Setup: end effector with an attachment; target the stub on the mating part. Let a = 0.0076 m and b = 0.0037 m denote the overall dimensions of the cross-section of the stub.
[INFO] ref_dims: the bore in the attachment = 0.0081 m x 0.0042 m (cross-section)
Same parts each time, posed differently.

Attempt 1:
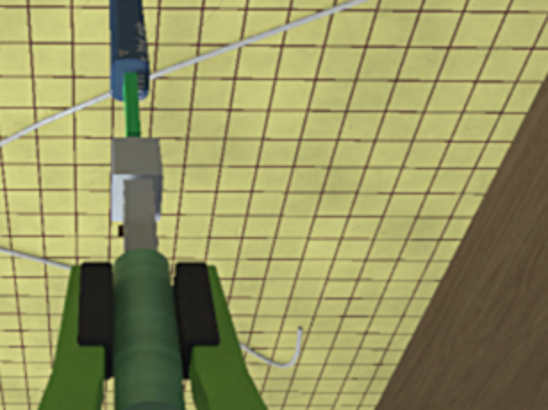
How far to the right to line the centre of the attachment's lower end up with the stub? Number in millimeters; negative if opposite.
0
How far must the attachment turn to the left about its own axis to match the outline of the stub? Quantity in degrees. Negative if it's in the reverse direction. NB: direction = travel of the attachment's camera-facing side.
0.0
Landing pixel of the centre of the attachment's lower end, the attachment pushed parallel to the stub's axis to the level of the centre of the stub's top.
[133, 143]

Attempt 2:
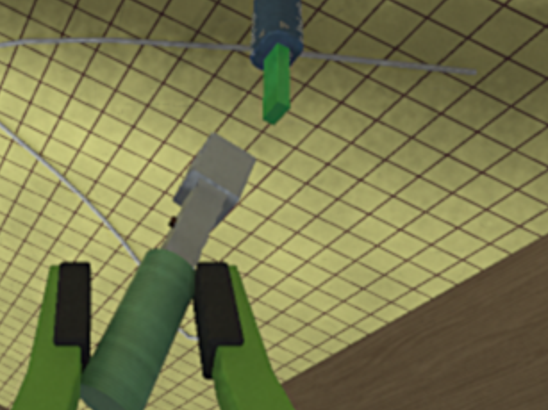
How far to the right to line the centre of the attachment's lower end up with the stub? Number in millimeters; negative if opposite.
12
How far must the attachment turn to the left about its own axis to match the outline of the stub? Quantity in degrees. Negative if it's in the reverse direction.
-5.6
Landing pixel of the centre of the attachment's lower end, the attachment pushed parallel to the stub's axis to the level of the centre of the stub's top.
[228, 107]

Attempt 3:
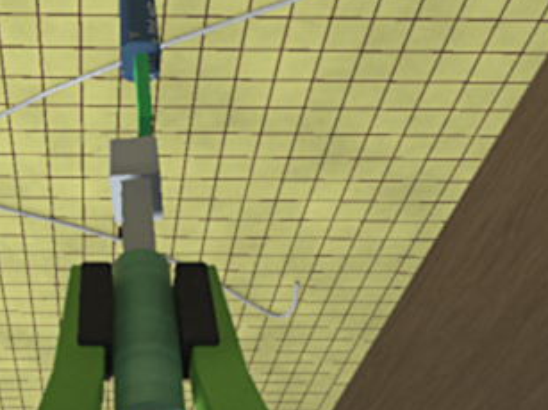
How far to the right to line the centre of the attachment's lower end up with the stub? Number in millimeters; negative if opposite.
3
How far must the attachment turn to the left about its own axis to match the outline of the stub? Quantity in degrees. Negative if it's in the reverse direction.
-5.5
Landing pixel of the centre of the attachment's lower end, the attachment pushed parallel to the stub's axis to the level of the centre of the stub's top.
[133, 130]

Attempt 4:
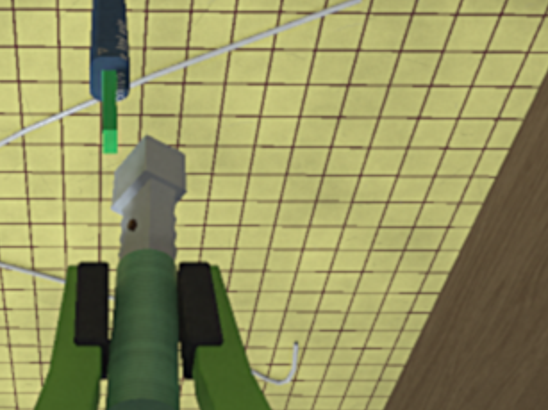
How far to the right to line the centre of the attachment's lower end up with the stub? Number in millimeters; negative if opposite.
-9
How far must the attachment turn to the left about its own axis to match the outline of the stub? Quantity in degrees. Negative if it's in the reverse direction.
30.2
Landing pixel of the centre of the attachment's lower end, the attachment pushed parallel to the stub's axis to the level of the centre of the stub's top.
[148, 156]

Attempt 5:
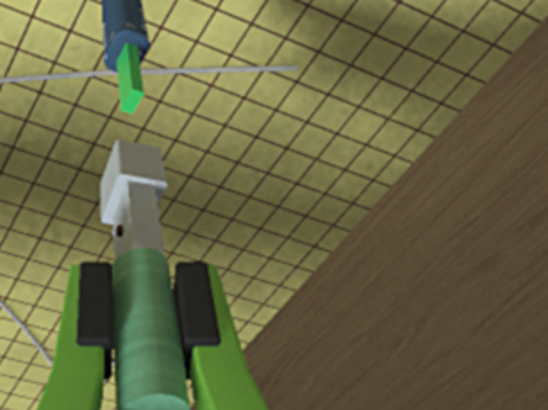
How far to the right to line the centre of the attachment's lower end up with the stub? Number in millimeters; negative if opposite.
2
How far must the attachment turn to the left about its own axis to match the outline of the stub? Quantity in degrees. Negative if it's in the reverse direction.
-8.7
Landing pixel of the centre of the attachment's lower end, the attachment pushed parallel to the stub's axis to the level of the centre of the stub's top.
[125, 117]

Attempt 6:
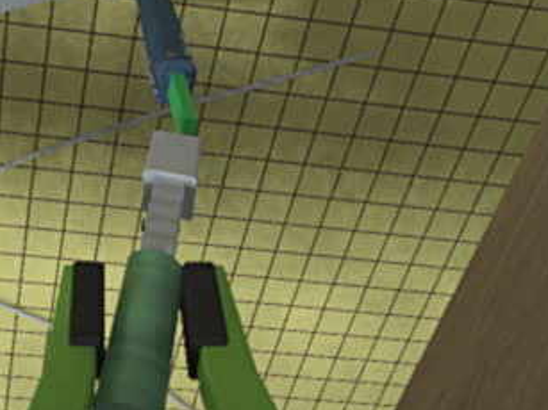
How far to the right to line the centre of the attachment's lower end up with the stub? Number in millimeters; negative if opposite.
4
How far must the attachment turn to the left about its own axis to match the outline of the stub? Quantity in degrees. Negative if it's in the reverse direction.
-7.4
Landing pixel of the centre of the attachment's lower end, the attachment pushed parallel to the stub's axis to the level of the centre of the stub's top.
[170, 129]

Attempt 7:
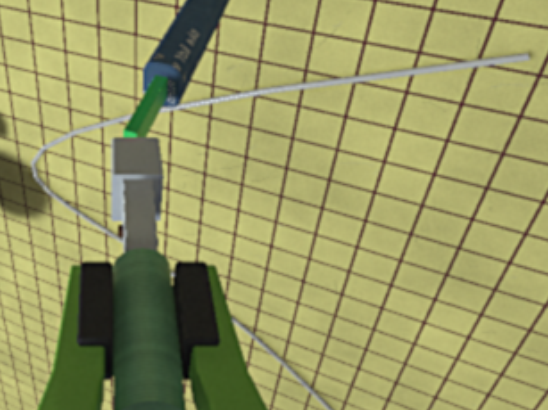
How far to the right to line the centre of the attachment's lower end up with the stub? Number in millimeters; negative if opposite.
-3
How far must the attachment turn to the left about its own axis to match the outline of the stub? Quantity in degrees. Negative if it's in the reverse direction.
2.1
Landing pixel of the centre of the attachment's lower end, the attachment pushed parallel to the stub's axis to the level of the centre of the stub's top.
[143, 143]

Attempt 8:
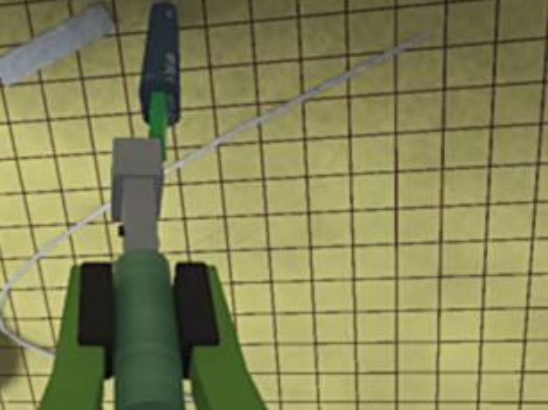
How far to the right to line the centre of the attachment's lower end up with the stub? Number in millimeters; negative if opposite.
5
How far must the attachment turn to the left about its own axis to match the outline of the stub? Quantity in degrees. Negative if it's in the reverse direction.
11.8
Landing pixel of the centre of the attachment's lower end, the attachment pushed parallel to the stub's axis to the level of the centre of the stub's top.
[135, 150]
